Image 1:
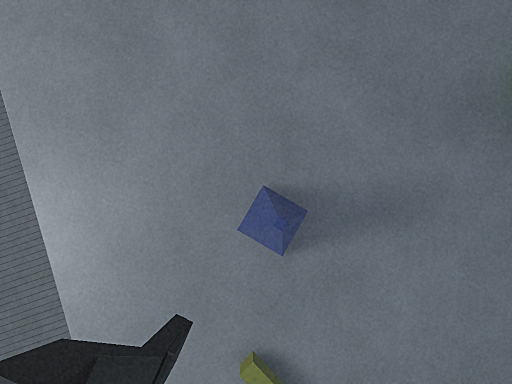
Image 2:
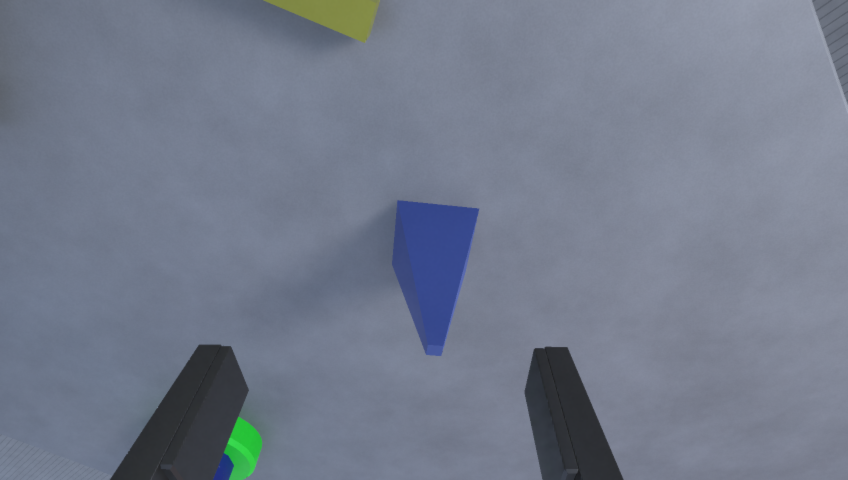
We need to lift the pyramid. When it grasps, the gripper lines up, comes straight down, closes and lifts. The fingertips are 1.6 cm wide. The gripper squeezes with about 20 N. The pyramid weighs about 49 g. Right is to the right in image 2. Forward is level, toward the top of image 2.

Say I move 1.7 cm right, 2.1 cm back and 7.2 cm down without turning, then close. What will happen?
The fingers miss it, and close on air.

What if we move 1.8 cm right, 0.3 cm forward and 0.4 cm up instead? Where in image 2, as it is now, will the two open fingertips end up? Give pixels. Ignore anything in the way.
(317, 374) and (620, 376)

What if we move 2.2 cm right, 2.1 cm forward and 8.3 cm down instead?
(375, 138) and (555, 138)

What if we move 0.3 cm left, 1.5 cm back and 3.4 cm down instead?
(284, 307) and (492, 309)
